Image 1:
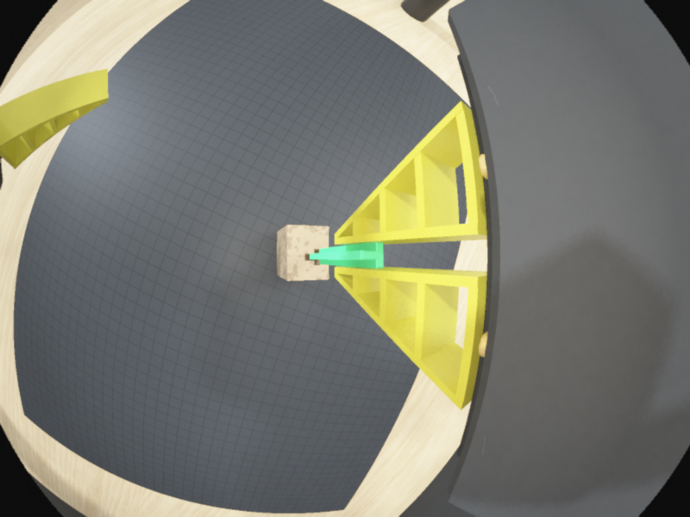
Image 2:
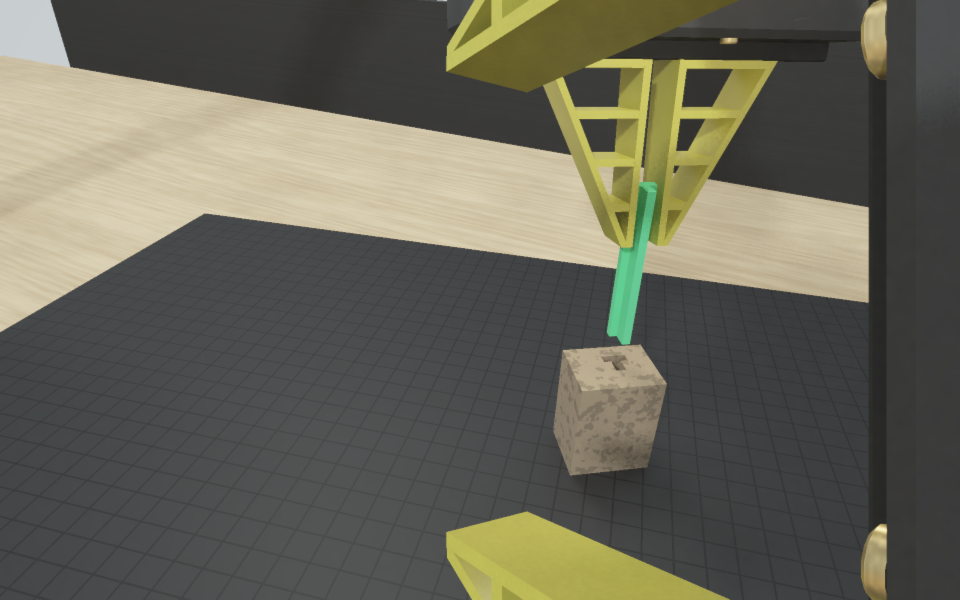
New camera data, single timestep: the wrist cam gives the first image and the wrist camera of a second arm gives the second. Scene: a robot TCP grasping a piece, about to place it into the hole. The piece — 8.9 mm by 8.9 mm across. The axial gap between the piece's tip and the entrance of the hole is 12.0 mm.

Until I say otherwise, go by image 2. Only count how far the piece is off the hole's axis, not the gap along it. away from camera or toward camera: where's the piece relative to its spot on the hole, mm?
toward camera, 1.2 mm
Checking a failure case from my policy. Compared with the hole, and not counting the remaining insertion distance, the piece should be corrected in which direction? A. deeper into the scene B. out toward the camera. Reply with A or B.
A
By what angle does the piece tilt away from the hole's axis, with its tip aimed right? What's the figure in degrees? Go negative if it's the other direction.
0
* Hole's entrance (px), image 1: [312, 257]
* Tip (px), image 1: [316, 256]
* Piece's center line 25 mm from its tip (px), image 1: [332, 256]
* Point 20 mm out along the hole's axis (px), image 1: [323, 257]
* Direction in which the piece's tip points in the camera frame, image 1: [-0.43, 0.01, 0.90]
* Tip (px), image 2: [621, 338]
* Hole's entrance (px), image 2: [617, 361]
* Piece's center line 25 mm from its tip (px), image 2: [631, 281]
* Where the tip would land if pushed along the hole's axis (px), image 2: [617, 363]
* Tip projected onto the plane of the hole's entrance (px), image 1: [311, 256]
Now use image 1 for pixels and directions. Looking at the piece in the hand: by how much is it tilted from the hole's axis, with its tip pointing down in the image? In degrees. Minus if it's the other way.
0
